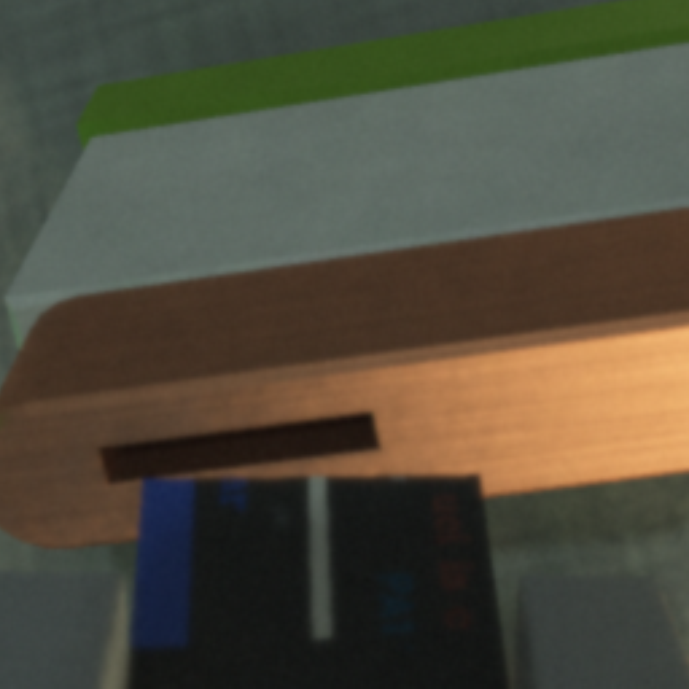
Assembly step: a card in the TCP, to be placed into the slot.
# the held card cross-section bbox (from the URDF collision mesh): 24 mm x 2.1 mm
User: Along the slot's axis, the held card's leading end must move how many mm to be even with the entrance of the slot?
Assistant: 34.6 mm

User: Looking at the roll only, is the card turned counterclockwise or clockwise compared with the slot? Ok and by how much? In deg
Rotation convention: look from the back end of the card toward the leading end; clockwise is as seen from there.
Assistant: clockwise, 12°

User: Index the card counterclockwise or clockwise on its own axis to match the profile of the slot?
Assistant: counterclockwise

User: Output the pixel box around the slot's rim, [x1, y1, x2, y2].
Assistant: [98, 413, 379, 485]

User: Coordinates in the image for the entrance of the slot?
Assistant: (237, 449)

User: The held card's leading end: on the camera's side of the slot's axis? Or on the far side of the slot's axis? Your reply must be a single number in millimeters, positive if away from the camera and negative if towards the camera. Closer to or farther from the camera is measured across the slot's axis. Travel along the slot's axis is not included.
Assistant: -19.6

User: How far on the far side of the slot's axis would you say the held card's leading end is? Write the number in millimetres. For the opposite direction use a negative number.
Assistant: -19.6

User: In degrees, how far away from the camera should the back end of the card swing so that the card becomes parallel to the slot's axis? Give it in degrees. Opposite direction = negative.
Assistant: -11

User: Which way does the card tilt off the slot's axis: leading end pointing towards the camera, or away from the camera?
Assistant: towards

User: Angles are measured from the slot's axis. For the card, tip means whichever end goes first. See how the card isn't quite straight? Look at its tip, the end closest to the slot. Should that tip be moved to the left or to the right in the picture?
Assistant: Right

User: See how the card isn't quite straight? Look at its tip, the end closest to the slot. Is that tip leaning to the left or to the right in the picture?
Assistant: Left

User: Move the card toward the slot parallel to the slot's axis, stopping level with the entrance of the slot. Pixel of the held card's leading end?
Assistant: (346, 275)
